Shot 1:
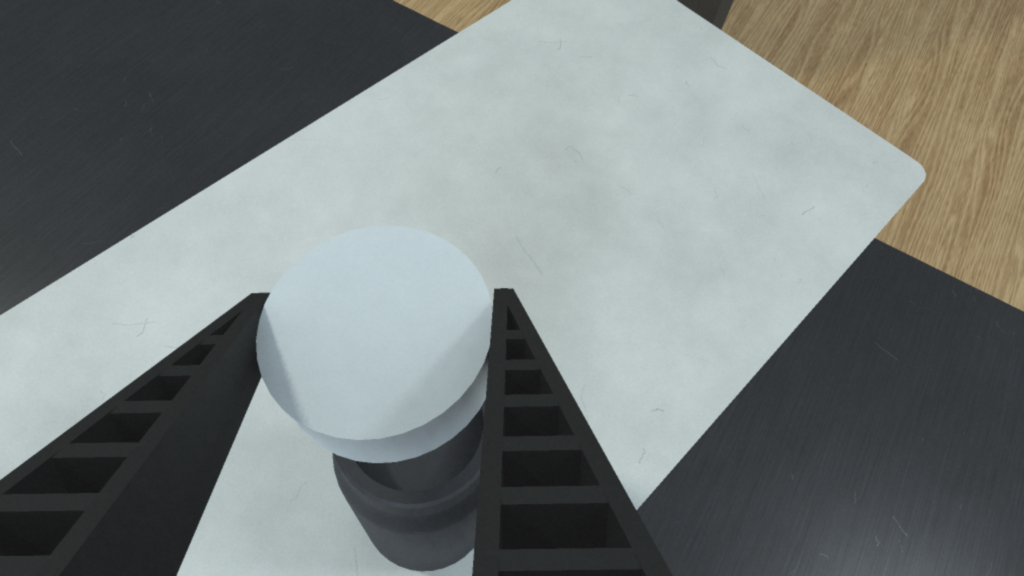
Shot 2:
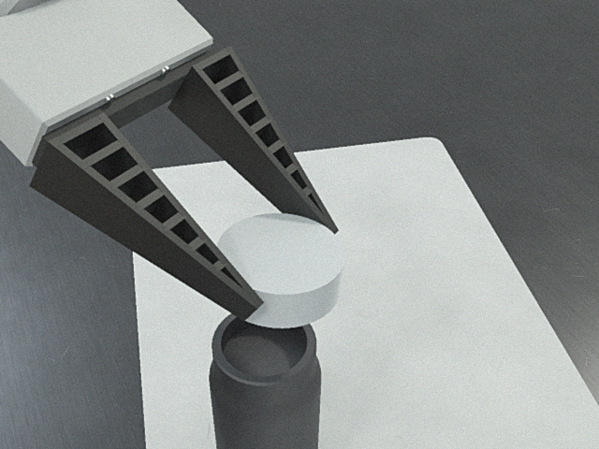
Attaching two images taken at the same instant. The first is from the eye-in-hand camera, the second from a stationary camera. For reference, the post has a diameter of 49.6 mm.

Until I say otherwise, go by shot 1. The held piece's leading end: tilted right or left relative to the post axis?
Right
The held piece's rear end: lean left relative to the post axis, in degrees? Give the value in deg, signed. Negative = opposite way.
+6.0
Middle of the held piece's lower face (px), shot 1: x=390, y=356
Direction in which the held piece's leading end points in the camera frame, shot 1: [0.03, 0.49, 0.87]
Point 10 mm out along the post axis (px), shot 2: x=263, y=327
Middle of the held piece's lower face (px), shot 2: x=278, y=284
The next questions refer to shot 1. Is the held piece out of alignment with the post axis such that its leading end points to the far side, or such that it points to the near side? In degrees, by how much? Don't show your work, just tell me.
Near side, 1.5 degrees
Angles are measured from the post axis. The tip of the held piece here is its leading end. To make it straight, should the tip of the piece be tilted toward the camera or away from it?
The tip should be tilted 1.5° away from the camera.
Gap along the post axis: 37.2 mm
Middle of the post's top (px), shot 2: x=264, y=341
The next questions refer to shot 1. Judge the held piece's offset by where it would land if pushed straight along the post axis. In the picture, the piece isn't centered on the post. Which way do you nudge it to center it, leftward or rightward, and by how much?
Rightward, 3.6 mm
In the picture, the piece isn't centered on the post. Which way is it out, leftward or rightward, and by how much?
Leftward, 3.6 mm
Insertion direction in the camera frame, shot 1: [-0.08, 0.49, 0.87]
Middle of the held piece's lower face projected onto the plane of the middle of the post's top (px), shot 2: x=279, y=339
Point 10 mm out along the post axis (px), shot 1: x=413, y=410
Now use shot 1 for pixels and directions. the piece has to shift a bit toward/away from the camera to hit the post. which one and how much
toward, 6.1 mm
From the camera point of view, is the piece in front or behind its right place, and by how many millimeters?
Behind, 6.1 mm
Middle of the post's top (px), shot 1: x=415, y=421
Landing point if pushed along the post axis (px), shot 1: x=399, y=405
